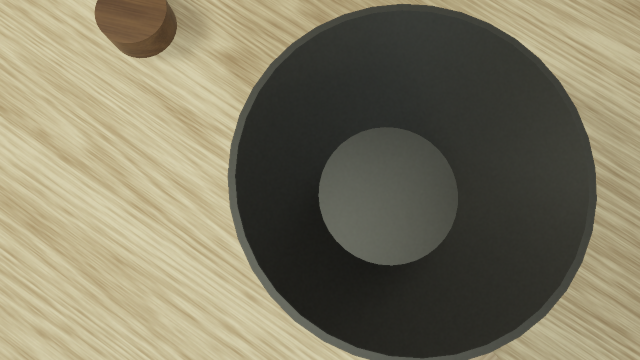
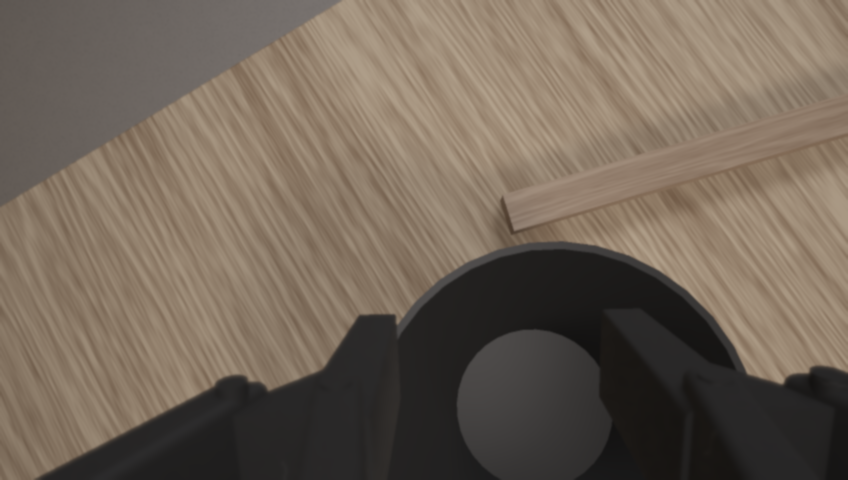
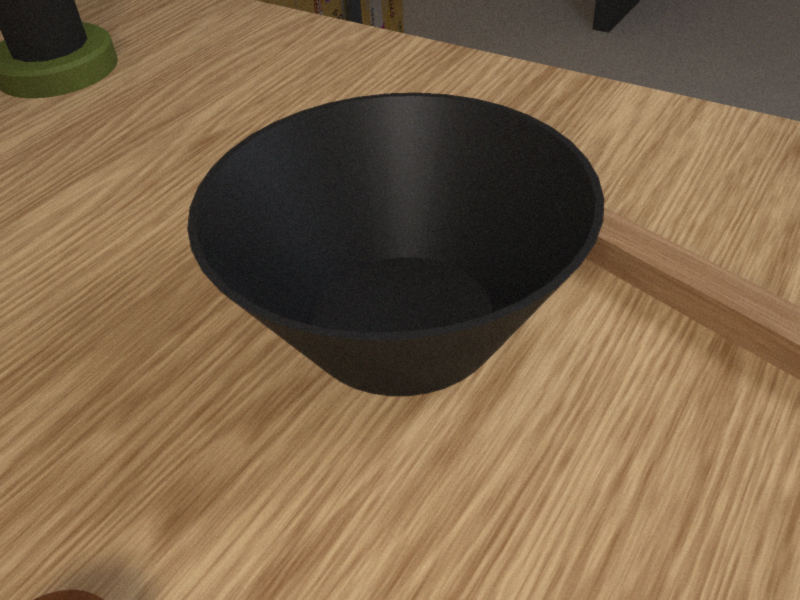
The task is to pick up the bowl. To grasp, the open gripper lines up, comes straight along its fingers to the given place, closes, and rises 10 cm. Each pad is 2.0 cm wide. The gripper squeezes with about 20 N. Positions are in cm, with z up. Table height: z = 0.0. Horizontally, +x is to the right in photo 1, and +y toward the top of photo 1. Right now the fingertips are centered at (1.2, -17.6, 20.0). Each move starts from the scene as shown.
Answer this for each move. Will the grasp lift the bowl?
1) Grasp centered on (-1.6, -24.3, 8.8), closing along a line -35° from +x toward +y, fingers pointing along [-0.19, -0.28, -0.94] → No
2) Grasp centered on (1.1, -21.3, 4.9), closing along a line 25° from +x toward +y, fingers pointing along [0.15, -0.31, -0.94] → No
